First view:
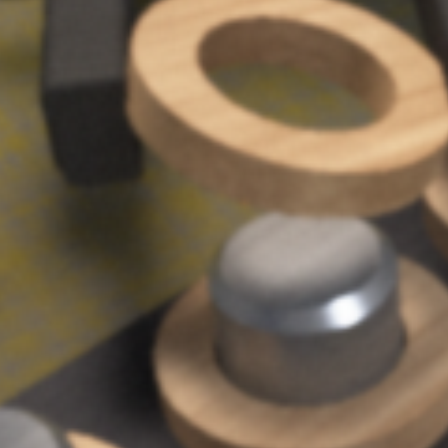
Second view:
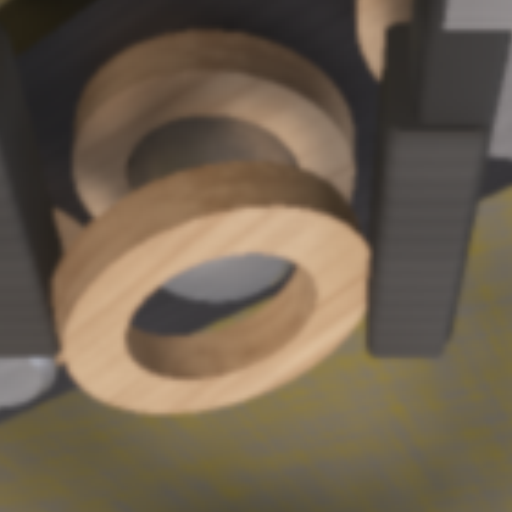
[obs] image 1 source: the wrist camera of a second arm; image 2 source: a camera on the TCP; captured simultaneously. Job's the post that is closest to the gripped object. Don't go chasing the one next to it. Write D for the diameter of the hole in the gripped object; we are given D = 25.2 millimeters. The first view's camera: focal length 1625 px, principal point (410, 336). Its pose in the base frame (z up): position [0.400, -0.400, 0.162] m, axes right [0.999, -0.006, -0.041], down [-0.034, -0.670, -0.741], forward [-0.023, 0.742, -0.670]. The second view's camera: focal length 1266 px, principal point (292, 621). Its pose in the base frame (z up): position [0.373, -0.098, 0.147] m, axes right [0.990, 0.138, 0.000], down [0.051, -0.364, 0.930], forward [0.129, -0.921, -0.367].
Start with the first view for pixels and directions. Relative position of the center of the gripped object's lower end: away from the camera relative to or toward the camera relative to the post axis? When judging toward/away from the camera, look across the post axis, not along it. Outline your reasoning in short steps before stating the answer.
The first view: leading end at (286, 119), post at (301, 256)
The second view: leading end at (206, 275), post at (211, 258)
Let g be the gap along the axis, d the offset away from the first view's camera, and s the offset to the right in the first view
s ≈ 0.0 mm
In the first view it looks 17.2 mm out along the axis: 0.78 g + 0.63 d = 17.2
In the second view it looks 2.2 mm out along the axis: 0.79 g - 0.61 d - 0.03 s = 2.2
Solving: g = 12.2 mm, d = 12.2 mm
So: away

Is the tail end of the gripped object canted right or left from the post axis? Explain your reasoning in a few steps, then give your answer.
Leading end at (286, 119)
10 mm back along its center line: (303, 51)
If it were straight, that would be at (278, 51)
The difference has a component of 24.8 px right
At about 8.3 px/mm, that's 24.8 / 8.3 = 3.0 mm
Its tail end leans asin(3.0 / 10) = 17° that way, so its leading end points left
So: right
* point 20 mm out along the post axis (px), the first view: (286, 123)
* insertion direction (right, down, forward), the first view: [0.04, 0.74, 0.67]
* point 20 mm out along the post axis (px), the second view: (208, 380)
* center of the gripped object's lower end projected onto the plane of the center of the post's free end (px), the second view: (208, 198)
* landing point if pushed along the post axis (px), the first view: (294, 197)
